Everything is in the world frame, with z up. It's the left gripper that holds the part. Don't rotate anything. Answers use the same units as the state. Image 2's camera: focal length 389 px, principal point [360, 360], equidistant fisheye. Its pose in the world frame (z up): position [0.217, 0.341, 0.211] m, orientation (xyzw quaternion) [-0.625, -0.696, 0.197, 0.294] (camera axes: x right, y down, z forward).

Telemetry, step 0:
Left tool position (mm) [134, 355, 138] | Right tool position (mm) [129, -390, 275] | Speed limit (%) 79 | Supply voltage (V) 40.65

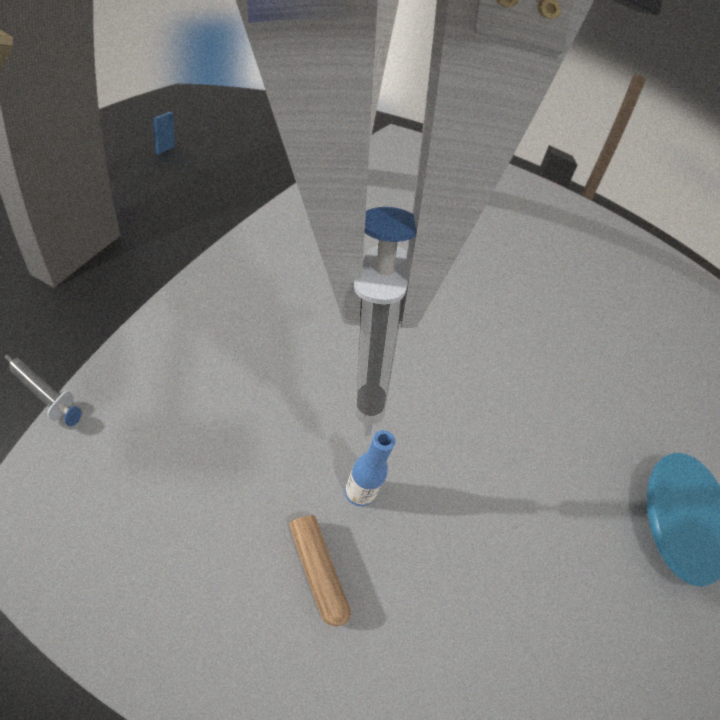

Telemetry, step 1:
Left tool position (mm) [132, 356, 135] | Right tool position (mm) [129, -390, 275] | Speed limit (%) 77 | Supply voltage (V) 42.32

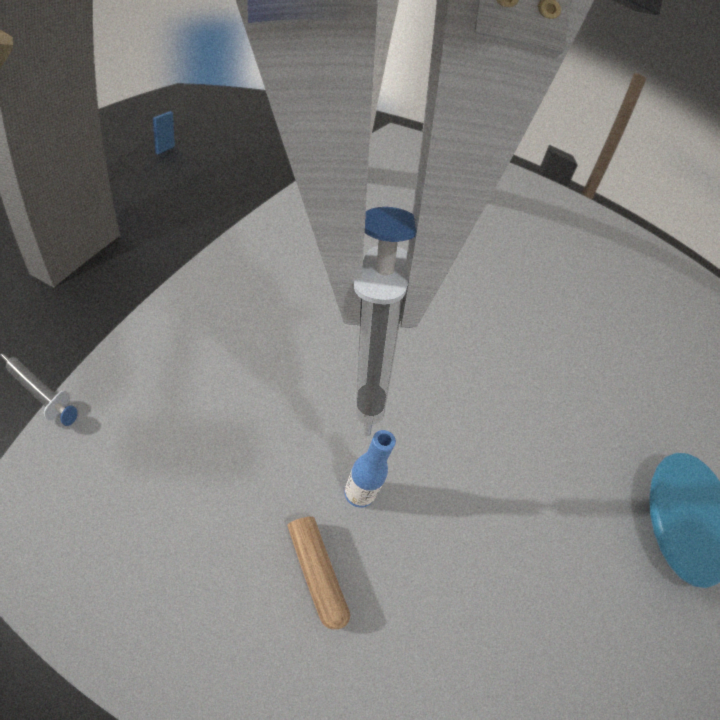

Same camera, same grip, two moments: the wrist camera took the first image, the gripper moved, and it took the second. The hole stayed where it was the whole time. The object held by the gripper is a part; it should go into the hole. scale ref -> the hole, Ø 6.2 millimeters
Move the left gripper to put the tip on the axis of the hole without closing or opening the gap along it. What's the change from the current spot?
[2, 8, 0]
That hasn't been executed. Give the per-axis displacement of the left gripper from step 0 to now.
[-2, 1, -3]
